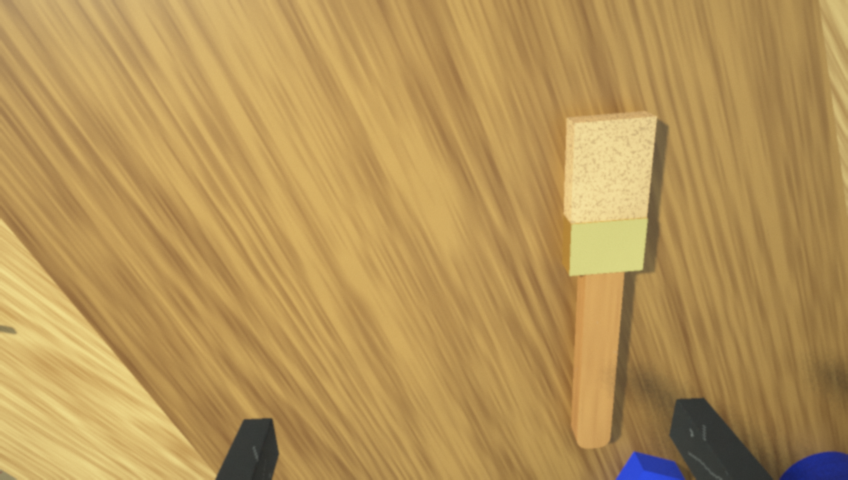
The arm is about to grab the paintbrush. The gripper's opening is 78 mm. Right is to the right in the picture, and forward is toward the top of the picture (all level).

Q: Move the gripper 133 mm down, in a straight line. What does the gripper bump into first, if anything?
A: Nothing

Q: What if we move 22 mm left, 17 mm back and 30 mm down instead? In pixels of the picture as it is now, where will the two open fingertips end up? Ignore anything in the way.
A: (221, 403) and (523, 390)

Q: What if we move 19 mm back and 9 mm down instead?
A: (294, 472) and (638, 456)

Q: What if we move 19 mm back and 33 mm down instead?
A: (311, 399) and (604, 386)

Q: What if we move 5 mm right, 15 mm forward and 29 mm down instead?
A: (319, 294) and (651, 280)

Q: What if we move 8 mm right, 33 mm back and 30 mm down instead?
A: (343, 447) and (628, 434)
